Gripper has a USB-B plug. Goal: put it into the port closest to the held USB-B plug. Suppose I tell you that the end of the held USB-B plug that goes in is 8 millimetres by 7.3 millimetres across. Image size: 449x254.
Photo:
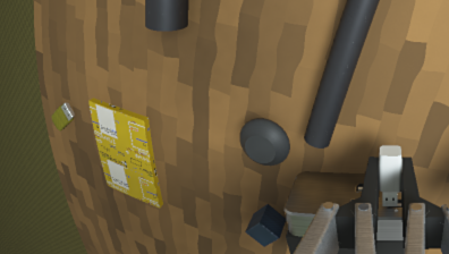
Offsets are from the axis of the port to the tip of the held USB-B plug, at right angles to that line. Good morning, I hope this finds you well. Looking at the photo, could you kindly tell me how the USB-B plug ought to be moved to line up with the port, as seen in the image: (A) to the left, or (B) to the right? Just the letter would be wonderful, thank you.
B
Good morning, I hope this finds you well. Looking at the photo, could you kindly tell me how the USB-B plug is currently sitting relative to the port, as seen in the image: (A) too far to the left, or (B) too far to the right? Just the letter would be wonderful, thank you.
A
